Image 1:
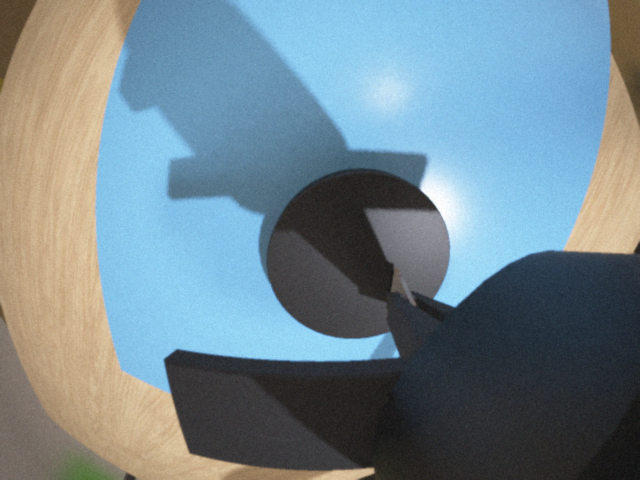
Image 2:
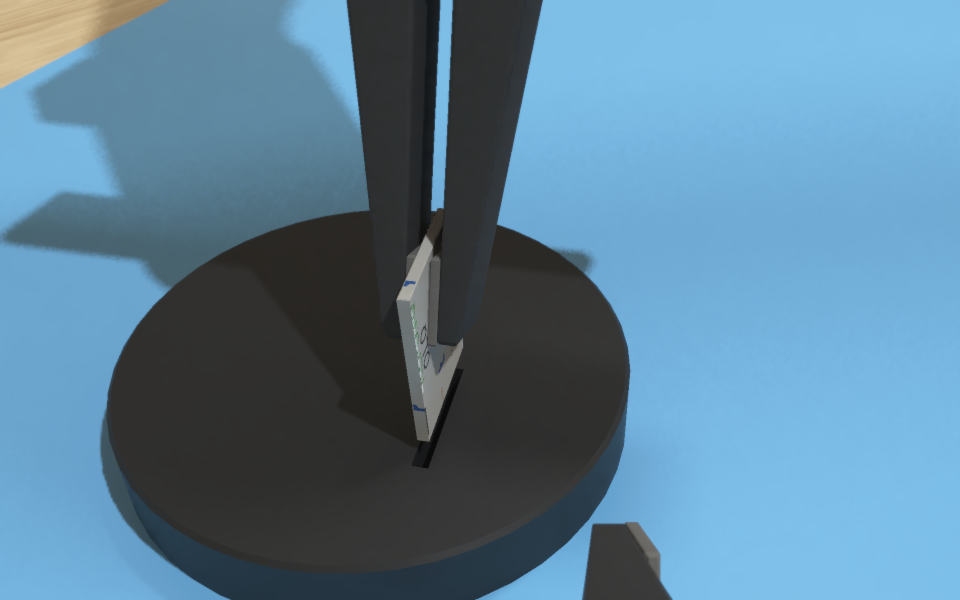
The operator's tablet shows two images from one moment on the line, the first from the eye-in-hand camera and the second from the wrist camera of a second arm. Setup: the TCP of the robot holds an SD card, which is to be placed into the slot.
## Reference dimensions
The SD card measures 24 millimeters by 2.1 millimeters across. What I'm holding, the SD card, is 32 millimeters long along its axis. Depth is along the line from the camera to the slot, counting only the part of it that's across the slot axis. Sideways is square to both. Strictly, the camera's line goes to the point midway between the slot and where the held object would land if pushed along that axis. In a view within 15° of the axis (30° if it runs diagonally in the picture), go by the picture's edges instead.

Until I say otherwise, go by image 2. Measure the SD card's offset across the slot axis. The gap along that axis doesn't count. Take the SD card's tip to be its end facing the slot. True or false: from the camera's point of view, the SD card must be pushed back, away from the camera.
False
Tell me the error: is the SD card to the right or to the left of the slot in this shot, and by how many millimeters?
To the right, 1 millimeter
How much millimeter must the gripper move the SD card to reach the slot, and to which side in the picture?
1 mm to the left
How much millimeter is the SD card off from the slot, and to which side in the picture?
1 mm to the right
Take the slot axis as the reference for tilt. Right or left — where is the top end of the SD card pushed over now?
It is pushed over to the left.
